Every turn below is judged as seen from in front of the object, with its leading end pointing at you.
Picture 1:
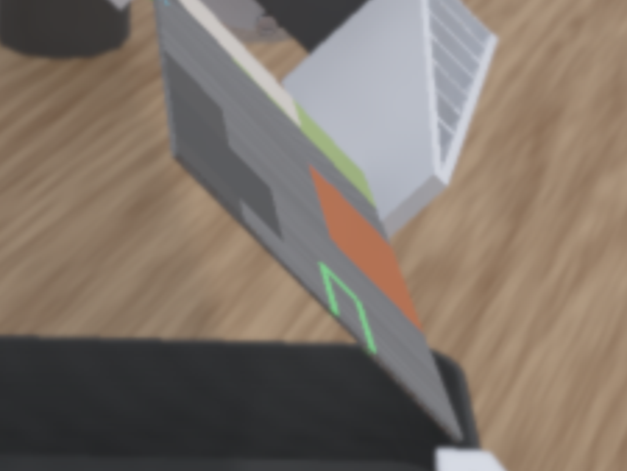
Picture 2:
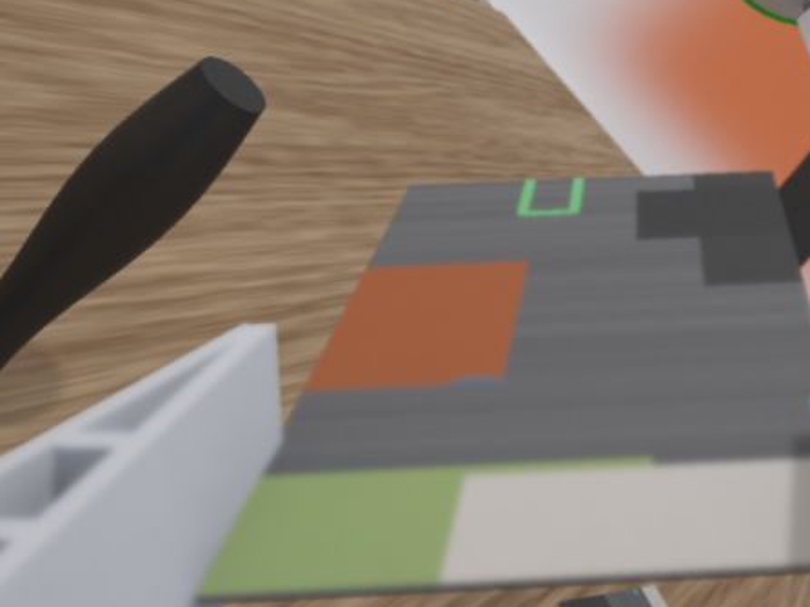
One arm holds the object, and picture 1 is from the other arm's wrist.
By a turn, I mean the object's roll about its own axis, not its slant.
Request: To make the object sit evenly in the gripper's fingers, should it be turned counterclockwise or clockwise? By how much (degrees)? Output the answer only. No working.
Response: counterclockwise, 2 degrees
